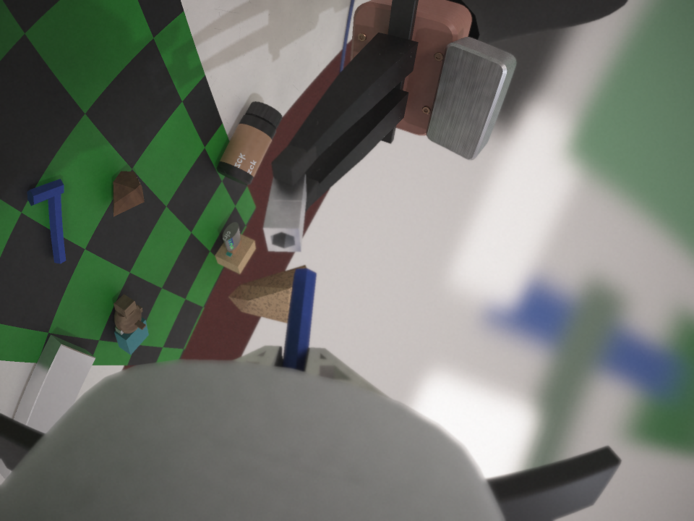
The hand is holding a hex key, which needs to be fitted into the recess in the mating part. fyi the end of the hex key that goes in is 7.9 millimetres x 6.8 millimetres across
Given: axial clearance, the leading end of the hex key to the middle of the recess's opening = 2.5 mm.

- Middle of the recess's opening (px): [282, 240]
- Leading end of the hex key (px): [305, 272]
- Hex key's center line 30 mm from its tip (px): [294, 365]
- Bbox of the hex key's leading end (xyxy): [295, 268, 315, 276]
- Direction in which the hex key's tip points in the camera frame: [0.06, -0.87, 0.48]
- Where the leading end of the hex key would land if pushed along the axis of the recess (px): [305, 266]
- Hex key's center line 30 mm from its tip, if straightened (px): [299, 363]
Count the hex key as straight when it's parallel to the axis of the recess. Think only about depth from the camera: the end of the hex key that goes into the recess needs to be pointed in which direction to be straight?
Away from the camera
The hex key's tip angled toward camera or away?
toward
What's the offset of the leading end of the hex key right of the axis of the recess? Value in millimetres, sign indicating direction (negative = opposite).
+7.9
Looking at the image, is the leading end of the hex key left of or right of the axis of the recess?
Right
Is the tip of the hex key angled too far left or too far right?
Too far right
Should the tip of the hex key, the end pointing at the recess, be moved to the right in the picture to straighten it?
No
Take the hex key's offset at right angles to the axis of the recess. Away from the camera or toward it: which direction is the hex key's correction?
Toward the camera.
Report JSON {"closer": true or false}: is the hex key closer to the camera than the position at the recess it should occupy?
{"closer": false}
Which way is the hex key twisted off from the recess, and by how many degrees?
Clockwise, 13°
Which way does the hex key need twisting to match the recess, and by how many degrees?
Counterclockwise, 13°
